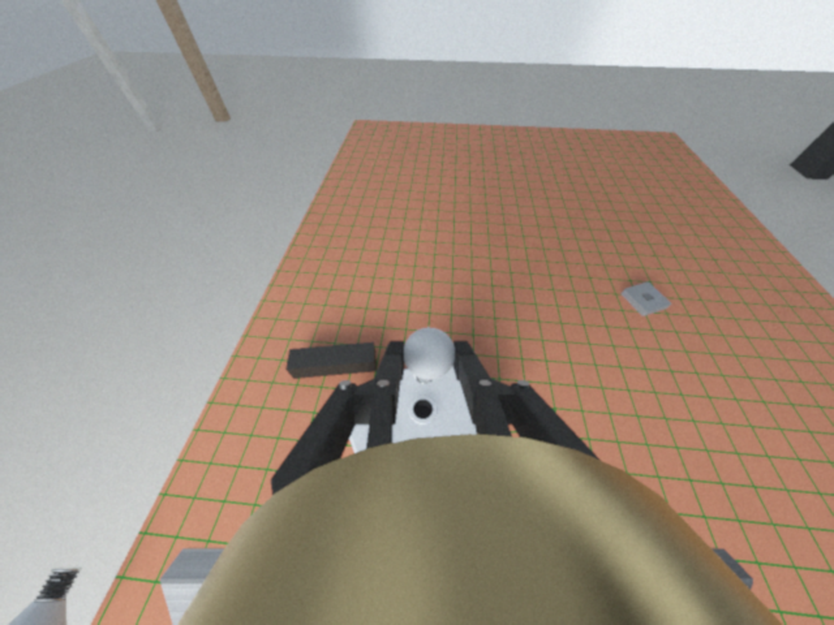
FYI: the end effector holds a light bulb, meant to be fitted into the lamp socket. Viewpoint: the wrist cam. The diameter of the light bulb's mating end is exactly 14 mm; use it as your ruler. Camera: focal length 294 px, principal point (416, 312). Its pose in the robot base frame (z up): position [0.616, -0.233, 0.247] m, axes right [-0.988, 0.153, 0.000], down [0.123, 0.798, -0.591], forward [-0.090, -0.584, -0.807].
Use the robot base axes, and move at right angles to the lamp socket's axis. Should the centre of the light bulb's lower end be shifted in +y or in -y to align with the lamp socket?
+y

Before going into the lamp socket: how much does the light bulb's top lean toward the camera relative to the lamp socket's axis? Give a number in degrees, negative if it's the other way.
2.6

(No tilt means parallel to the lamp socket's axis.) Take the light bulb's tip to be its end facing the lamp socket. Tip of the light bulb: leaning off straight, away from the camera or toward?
Away

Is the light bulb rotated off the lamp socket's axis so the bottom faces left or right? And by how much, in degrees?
4.0 degrees left

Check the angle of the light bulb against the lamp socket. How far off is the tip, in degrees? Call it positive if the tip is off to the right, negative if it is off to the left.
-4.0°

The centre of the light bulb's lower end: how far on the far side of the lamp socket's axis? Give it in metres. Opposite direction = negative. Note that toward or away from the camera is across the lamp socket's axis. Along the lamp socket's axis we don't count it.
0.0121

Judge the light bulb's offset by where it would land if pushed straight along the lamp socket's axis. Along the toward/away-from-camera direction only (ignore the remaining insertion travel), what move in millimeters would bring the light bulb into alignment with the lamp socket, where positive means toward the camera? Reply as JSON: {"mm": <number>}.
{"mm": 12.1}

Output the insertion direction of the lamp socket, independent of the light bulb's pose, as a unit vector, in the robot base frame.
[0.00, 0.00, -1.00]

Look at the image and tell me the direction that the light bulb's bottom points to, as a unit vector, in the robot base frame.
[0.06, -0.06, -1.00]

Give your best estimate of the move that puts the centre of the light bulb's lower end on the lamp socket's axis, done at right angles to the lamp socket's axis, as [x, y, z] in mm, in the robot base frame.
[2.3, 11.9, 0.0]

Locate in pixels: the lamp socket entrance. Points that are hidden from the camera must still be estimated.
(422, 408)

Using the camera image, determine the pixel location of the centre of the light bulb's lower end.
(424, 374)

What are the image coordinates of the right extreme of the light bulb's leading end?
(434, 375)

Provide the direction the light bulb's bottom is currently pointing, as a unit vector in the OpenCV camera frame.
[-0.07, 0.55, 0.83]

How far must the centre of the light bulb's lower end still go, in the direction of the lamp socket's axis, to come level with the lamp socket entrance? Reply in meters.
Can't tell exactly at this size: about 0.0130 to 0.0360 m. A closer look would settle it.

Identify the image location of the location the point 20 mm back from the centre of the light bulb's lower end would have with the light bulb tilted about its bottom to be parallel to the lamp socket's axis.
(424, 360)

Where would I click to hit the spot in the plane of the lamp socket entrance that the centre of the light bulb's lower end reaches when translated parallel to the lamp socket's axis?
(423, 392)

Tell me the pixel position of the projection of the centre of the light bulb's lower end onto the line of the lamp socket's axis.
(423, 392)
